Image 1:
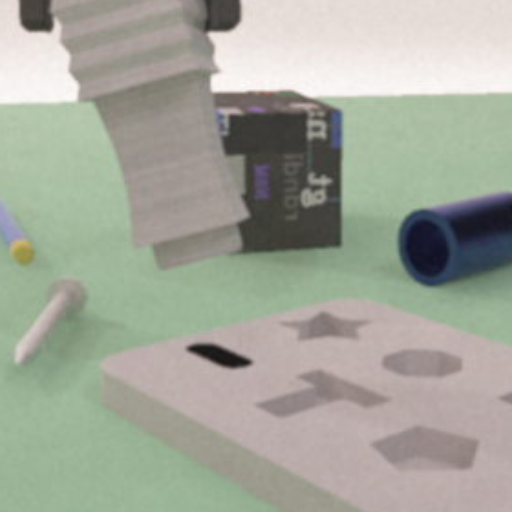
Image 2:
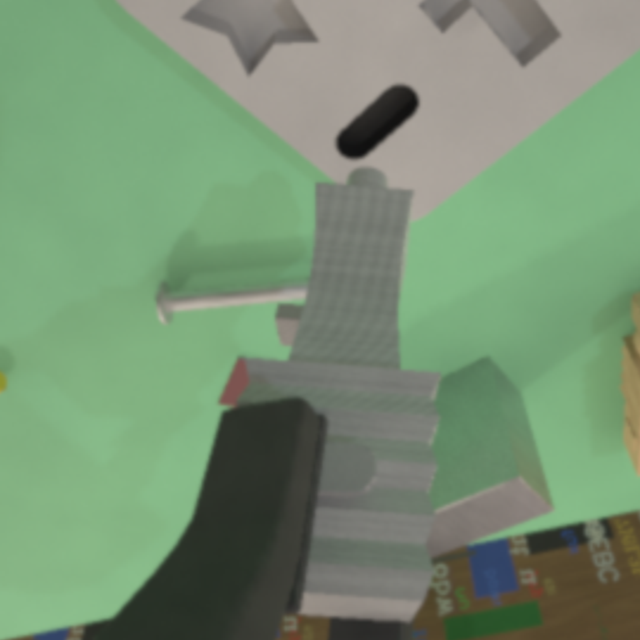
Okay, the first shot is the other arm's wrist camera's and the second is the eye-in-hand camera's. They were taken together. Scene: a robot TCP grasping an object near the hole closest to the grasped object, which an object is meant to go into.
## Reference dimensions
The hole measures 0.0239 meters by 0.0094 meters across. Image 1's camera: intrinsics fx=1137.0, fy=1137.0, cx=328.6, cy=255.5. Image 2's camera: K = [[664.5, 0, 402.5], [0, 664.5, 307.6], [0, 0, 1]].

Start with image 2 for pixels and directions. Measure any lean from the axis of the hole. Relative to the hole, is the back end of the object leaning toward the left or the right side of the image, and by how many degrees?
Toward the left side, 10 degrees
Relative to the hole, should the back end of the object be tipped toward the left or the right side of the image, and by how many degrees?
Toward the right side, 10 degrees
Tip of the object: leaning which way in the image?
Right
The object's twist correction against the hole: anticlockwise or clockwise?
The twist correction is clockwise.
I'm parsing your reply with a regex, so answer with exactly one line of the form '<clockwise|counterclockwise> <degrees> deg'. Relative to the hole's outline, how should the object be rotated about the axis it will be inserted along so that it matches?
clockwise 45 deg
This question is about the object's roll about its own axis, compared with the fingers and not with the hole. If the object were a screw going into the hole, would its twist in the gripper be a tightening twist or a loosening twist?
It would be a tightening twist of 21 degrees.
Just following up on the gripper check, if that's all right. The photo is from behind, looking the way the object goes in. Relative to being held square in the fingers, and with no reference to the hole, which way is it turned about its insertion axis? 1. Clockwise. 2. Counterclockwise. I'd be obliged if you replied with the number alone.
1
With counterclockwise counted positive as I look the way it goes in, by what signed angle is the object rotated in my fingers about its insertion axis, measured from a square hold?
-21°
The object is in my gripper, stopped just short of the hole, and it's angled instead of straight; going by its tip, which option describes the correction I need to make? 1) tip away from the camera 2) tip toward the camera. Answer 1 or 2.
1
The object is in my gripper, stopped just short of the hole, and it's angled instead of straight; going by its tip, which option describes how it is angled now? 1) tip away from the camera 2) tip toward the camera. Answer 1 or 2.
2
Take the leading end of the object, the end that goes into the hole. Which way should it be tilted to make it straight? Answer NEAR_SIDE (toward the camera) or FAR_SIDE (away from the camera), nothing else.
FAR_SIDE
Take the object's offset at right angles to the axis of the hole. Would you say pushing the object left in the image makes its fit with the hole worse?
Yes
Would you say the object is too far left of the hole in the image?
Yes
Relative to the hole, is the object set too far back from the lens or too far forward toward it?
Too far back from the lens, 4 mm.
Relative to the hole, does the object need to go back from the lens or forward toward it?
Forward toward the lens, 4 mm.
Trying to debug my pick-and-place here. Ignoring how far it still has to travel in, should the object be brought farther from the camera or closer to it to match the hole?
Closer
